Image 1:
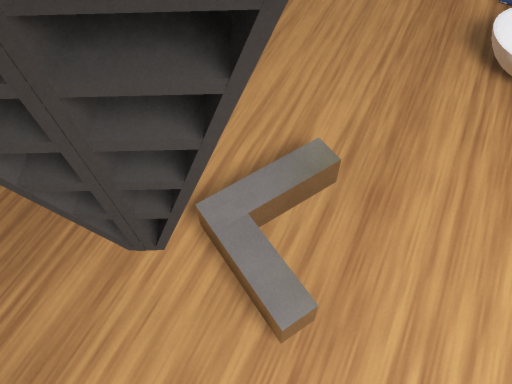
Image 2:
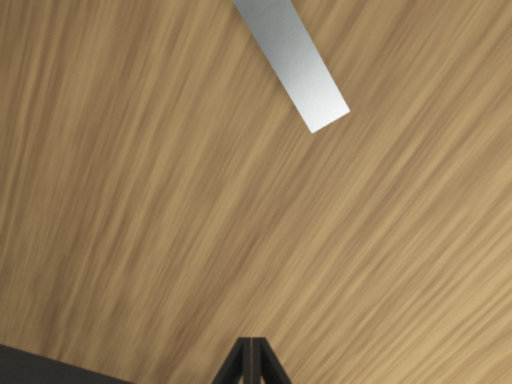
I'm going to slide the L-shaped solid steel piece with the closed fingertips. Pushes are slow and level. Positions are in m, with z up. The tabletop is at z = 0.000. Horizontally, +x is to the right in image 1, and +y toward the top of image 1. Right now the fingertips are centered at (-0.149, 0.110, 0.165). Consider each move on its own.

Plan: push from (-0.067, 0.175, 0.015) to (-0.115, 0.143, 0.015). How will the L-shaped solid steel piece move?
It slides, and turns clockwise by about 20° (seen from above).

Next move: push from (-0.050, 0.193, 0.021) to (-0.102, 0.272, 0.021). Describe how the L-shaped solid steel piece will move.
It slides, and turns counterclockwise by about 30° (seen from above).

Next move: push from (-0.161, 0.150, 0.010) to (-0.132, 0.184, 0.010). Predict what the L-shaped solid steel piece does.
It slides along with almost no turn.

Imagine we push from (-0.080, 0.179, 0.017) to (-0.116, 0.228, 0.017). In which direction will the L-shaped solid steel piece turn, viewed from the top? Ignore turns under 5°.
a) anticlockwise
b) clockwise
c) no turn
a

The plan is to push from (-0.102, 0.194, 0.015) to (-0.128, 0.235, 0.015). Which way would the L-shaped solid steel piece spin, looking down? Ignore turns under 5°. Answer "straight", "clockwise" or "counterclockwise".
counterclockwise

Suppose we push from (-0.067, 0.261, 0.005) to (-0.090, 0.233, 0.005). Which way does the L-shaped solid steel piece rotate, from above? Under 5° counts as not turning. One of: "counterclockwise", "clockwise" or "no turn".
no turn

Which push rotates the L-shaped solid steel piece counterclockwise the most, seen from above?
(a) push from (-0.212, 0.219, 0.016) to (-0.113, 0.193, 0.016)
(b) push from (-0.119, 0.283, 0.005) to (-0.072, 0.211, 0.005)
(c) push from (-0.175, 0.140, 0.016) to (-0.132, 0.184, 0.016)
(a)

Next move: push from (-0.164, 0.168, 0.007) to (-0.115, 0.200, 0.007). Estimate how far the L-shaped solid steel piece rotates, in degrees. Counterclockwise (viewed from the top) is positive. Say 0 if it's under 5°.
0

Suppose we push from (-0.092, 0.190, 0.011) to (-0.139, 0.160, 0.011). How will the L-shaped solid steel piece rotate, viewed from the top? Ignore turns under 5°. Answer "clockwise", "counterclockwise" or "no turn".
clockwise

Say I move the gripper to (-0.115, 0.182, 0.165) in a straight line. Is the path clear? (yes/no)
yes
